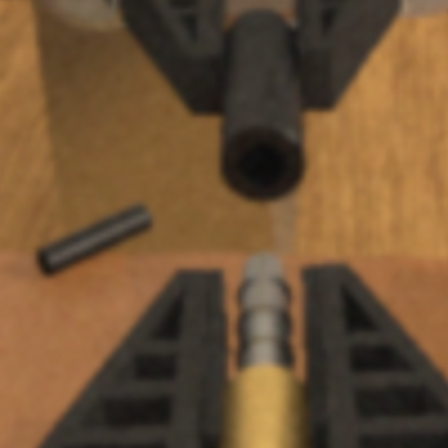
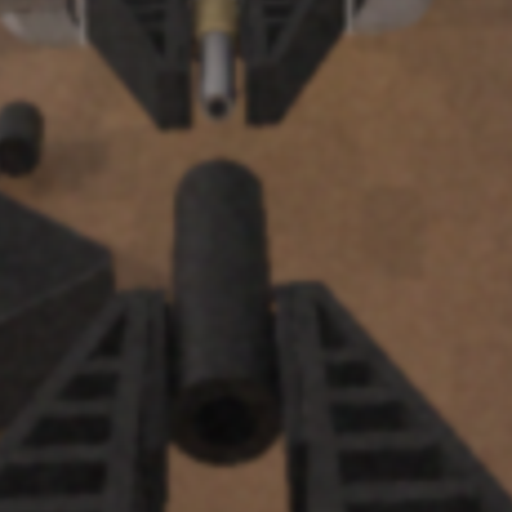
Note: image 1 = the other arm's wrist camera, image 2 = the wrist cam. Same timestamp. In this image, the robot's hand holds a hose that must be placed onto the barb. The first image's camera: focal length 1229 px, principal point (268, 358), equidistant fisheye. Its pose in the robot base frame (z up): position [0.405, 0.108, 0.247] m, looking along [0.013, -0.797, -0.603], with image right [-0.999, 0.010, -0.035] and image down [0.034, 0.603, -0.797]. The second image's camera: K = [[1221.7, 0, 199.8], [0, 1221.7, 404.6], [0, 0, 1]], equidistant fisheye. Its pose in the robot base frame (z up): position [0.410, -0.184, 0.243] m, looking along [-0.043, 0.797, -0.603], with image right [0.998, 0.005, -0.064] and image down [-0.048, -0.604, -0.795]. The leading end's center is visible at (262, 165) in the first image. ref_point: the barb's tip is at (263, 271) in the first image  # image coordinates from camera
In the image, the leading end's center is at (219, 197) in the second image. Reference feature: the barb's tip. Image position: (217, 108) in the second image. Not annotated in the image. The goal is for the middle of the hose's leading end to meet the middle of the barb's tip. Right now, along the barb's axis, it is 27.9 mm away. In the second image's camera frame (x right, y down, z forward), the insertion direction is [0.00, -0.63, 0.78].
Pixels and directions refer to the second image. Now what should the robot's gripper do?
It's lined up and straight, so slide it straight on.
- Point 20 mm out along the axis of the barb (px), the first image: (262, 191)
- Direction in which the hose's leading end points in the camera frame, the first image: [0.01, 0.58, -0.81]
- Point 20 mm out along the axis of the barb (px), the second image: (219, 169)
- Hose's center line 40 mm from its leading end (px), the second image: (223, 380)
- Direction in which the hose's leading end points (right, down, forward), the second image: [0.00, -0.62, 0.78]
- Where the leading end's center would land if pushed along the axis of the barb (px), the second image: (217, 108)
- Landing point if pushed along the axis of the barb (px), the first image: (263, 272)
